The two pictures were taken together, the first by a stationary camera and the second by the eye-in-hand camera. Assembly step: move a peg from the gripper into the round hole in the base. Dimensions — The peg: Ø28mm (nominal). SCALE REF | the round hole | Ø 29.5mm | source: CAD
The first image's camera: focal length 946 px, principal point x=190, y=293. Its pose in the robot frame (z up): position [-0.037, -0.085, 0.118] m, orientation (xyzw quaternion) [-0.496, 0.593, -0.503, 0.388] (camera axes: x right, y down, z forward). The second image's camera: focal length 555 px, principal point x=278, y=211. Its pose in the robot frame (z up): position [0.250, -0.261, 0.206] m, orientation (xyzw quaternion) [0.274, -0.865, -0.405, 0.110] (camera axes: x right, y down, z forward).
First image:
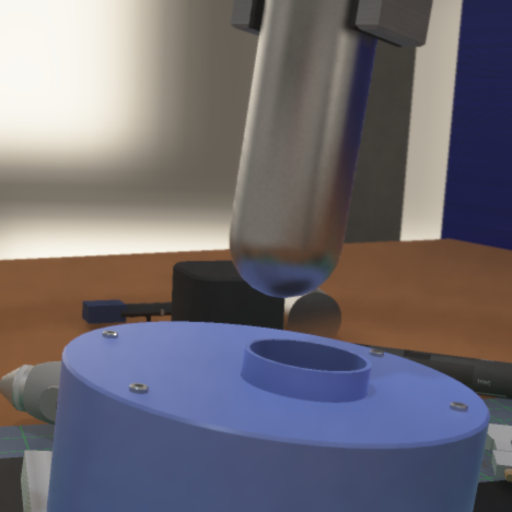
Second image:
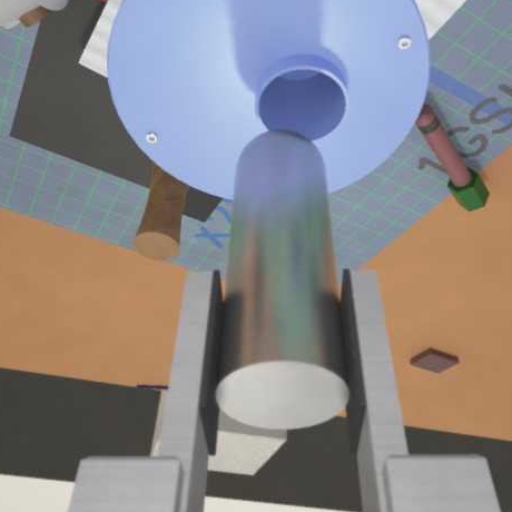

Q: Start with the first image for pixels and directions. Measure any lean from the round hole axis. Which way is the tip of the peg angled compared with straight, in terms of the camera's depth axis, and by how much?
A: Toward the camera, 3°
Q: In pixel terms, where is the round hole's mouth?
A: x=307, y=354
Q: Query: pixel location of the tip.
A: x=276, y=295
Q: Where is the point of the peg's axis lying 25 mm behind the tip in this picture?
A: x=292, y=195
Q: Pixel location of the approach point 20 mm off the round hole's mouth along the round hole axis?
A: x=319, y=276
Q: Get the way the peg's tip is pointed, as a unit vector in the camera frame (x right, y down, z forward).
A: [-0.15, 0.98, 0.13]
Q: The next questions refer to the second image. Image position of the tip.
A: x=280, y=148
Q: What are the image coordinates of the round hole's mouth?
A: x=302, y=107
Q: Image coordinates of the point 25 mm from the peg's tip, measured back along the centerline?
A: x=280, y=198
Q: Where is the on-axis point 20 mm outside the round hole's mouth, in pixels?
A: x=305, y=145
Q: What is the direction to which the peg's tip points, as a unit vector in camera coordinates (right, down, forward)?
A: [0.00, -0.68, 0.74]
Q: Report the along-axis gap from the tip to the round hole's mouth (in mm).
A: 13.8
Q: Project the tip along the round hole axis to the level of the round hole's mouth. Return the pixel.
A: x=279, y=123
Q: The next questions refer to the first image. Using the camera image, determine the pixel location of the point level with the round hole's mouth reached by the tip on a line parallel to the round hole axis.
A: x=269, y=349
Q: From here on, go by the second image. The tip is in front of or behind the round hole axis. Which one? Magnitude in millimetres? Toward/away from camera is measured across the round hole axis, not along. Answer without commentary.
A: 5.7 mm behind
